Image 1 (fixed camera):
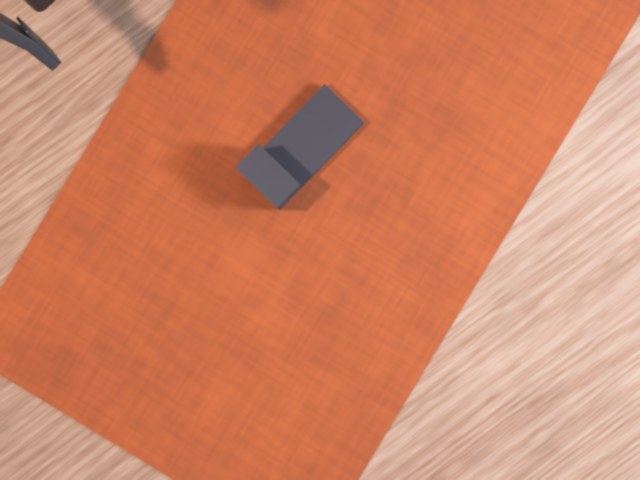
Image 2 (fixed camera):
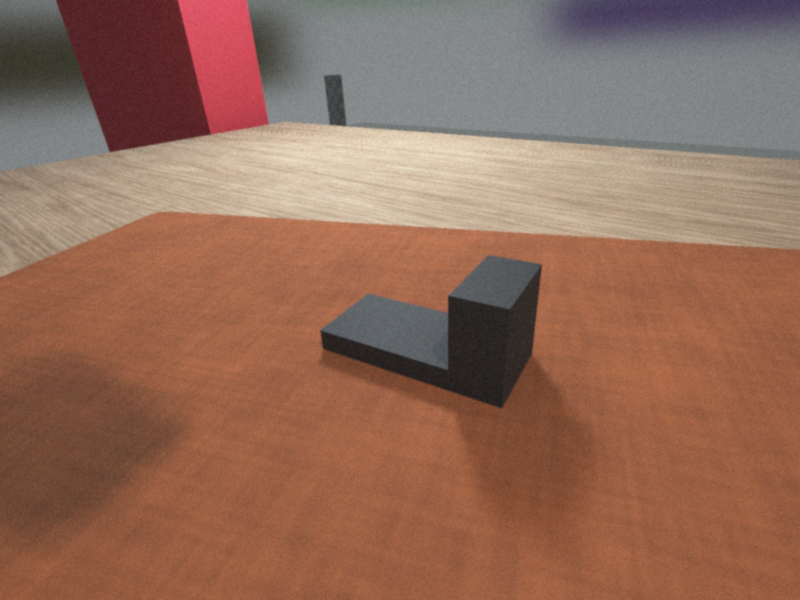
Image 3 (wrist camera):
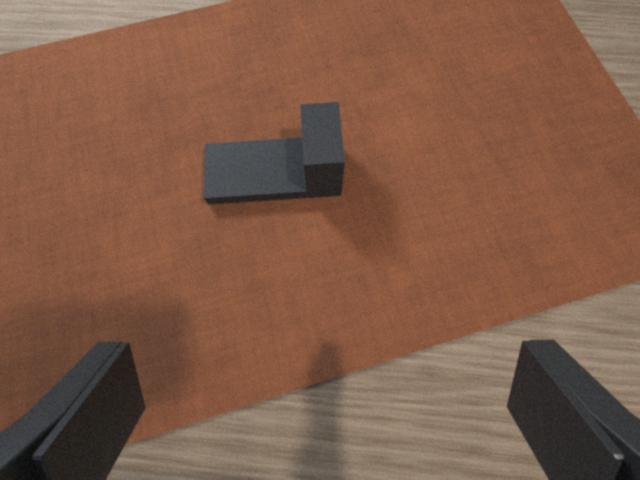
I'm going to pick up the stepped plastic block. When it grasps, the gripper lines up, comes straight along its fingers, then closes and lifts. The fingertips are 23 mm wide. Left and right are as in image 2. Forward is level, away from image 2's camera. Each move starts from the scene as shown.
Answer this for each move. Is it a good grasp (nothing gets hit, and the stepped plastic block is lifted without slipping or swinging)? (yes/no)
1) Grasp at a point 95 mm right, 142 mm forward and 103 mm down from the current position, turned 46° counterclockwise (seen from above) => no
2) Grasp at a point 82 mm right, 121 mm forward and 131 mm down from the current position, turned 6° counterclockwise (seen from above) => yes
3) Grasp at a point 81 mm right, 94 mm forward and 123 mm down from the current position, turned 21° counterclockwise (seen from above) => no
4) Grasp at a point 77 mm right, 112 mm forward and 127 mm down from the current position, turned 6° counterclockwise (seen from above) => yes
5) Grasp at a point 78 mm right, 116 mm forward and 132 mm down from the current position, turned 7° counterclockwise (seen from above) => yes
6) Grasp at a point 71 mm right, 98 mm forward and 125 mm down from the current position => yes
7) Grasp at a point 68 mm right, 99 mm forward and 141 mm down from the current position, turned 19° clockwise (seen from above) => no
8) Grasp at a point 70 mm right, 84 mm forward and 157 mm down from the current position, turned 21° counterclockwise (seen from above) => no
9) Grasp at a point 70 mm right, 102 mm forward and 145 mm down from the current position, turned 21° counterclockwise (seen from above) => yes
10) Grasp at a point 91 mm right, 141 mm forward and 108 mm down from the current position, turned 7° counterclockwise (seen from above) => yes
